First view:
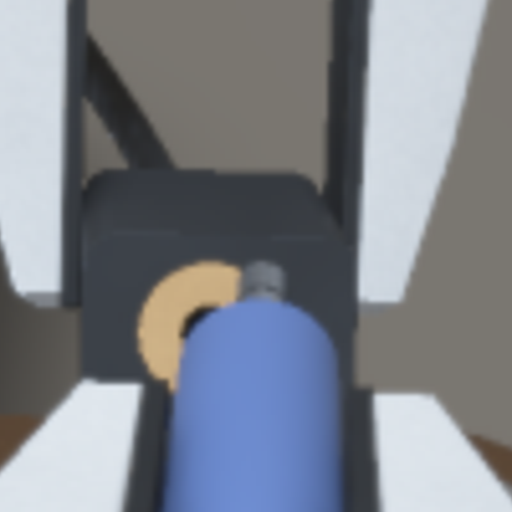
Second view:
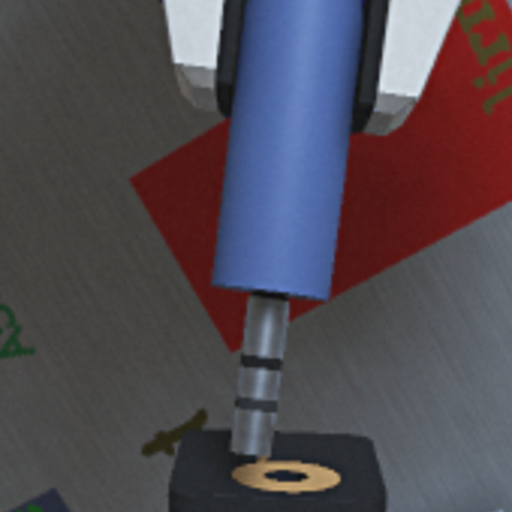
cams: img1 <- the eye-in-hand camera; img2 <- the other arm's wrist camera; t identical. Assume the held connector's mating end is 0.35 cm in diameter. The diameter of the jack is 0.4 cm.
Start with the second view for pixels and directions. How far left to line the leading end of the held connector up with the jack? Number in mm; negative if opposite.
-3.2

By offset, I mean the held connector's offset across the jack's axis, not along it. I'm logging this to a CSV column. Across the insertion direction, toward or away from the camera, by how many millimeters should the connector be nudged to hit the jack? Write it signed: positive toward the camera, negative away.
-4.1

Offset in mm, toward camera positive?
4.1 mm

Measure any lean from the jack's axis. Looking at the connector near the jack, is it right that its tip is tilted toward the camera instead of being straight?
Yes

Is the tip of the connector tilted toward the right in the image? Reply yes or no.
no

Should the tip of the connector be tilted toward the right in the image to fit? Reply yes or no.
yes
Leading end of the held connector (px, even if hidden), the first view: (262, 283)
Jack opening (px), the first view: (209, 332)
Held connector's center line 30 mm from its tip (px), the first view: (253, 498)
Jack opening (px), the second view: (286, 476)
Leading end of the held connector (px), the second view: (249, 459)
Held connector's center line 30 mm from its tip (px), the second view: (294, 94)
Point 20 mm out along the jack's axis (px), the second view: (296, 245)
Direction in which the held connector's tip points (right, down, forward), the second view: [-0.13, 0.98, 0.15]
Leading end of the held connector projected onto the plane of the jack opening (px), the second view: (248, 487)
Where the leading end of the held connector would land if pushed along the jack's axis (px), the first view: (259, 274)
